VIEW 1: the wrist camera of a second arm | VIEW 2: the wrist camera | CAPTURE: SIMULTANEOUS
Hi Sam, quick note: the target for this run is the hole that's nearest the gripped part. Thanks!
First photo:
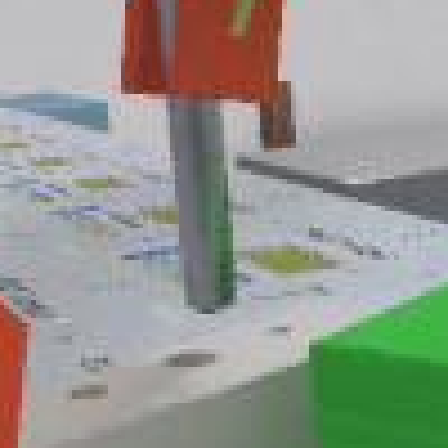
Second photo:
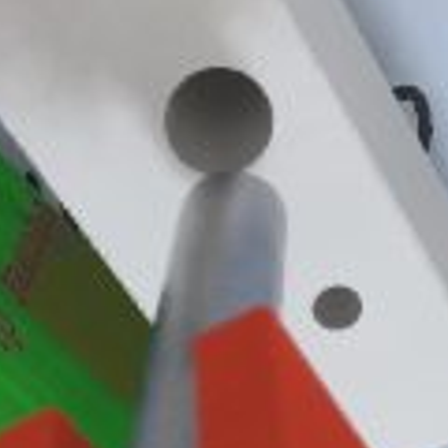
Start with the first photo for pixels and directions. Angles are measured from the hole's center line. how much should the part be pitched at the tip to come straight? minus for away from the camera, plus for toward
+2°
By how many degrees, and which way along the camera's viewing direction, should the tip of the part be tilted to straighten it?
2° toward the camera
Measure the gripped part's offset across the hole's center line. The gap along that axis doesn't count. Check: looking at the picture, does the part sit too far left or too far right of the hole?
Too far right
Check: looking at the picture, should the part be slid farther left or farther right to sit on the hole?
Farther left
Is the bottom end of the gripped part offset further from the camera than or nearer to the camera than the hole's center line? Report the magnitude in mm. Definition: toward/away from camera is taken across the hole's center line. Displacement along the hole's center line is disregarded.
2.7 mm further
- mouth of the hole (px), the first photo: [188, 359]
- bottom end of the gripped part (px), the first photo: [212, 307]
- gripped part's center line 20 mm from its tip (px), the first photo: [204, 215]
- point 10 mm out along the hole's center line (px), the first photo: [184, 314]
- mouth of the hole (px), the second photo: [218, 123]
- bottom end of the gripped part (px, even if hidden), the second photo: [233, 218]
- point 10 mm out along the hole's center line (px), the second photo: [214, 158]
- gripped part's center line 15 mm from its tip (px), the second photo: [224, 283]
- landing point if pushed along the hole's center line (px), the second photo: [236, 179]
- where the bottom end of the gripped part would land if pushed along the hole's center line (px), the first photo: [216, 353]
